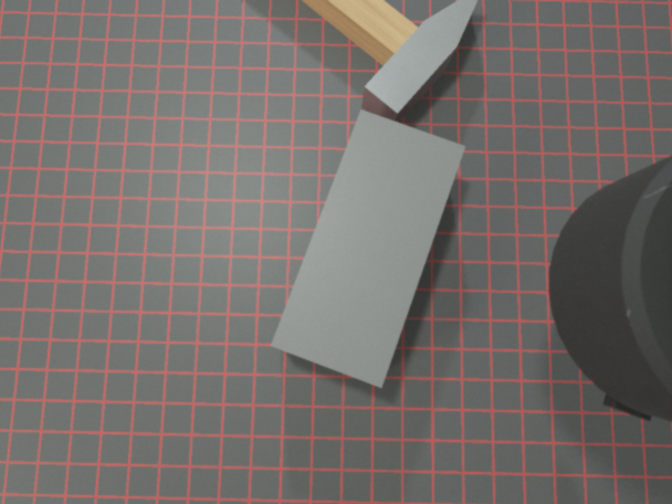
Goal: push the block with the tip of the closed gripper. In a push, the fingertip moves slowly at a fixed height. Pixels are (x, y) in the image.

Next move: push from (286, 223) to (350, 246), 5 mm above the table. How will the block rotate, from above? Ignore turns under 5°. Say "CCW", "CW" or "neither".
neither
